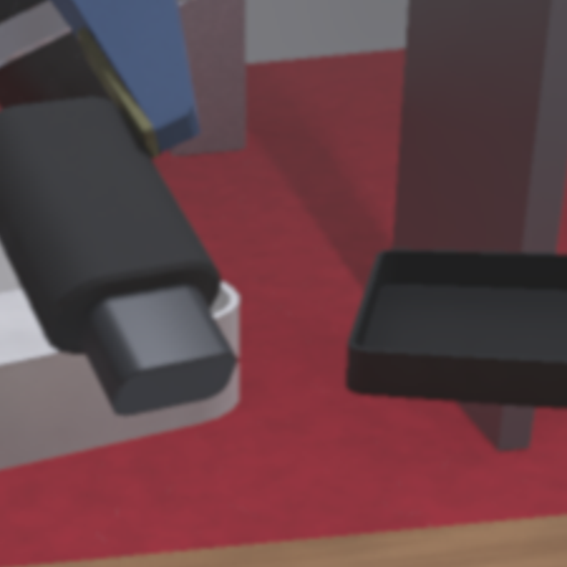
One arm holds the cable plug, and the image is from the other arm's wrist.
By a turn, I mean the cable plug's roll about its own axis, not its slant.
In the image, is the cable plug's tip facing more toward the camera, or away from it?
Toward
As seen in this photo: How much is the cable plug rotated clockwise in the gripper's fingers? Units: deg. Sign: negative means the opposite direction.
+25
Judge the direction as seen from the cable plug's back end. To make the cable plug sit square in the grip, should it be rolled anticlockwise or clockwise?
Clockwise
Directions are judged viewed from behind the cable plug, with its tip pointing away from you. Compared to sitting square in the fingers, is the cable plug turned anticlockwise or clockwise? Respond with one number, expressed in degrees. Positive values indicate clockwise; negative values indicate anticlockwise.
-25
